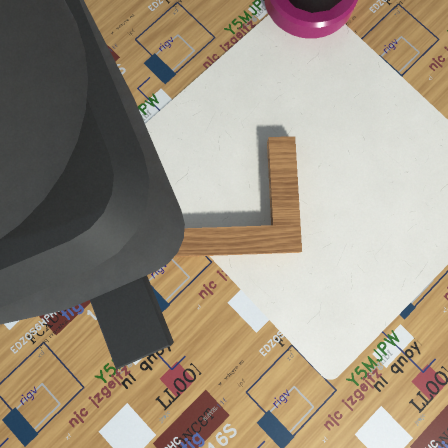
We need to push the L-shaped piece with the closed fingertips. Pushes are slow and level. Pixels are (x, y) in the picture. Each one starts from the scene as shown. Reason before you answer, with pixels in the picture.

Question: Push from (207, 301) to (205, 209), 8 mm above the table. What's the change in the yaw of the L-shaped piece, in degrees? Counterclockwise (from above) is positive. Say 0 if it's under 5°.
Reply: Center of mass: (249, 218)
Looking along the push, its line passes 40 mm left of the center of mass.
Pushing on the left turns it clockwise.
Answer: -32

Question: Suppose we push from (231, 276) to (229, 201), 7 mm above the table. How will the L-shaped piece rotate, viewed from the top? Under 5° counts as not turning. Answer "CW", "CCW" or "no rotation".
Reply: Center of mass: (249, 218)
Looking along the push, its line passes 18 mm left of the center of mass.
Pushing on the left turns it clockwise.
Answer: CW

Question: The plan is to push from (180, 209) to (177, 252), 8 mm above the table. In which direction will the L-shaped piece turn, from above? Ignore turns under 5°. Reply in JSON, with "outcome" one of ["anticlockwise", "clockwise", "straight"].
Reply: Center of mass: (249, 218)
Looking along the push, its line passes 62 mm right of the center of mass.
Pushing on the right turns it counterclockwise.
Answer: {"outcome": "anticlockwise"}

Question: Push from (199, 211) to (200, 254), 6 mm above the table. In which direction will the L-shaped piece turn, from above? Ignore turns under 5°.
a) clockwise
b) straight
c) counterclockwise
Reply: Center of mass: (249, 218)
Looking along the push, its line passes 45 mm right of the center of mass.
Pushing on the right turns it counterclockwise.
Answer: c

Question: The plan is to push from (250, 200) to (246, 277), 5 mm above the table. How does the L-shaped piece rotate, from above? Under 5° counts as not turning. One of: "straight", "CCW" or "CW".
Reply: Center of mass: (249, 218)
The line of the push goes through the center of mass.
That leaves almost no lever to turn it.
Answer: straight

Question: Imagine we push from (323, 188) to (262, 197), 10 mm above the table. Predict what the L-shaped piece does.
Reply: Center of mass: (249, 218)
Looking along the push, its line passes 16 mm right of the center of mass.
Pushing on the right turns it counterclockwise.
Answer: It slides, and turns counterclockwise by about 15° (seen from above).

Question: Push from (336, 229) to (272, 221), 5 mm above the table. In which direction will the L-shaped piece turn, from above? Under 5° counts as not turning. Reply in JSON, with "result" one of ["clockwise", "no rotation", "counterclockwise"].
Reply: Center of mass: (249, 218)
The line of the push goes through the center of mass.
That leaves almost no lever to turn it.
Answer: {"result": "no rotation"}

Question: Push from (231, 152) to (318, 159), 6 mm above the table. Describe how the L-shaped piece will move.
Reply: Center of mass: (249, 218)
Looking along the push, its line passes 60 mm left of the center of mass.
Pushing on the left turns it clockwise.
Answer: It slides, and turns clockwise by about 35° (seen from above).
